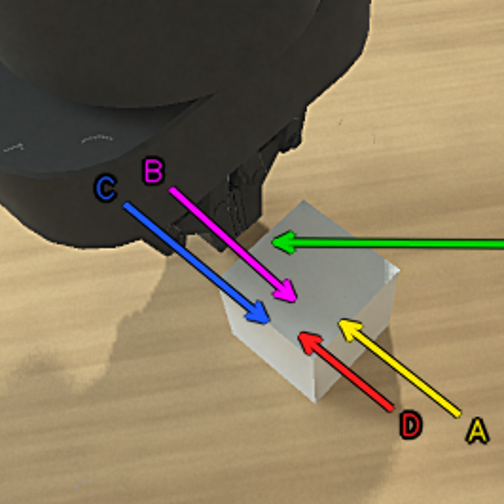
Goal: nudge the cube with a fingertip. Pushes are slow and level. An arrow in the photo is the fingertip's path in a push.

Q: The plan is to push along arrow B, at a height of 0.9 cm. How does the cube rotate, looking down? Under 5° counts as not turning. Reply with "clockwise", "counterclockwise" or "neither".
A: neither
